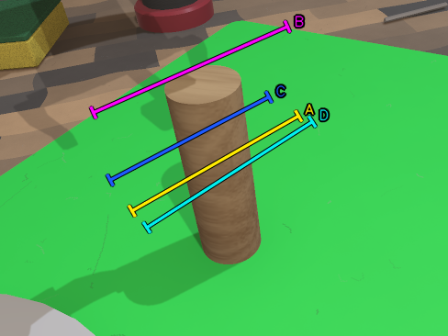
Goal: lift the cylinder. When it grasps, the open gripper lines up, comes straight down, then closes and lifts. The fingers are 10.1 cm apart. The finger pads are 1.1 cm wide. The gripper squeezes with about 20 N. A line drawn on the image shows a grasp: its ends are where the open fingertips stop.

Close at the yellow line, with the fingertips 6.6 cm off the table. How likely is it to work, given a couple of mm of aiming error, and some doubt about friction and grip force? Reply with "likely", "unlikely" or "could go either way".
likely
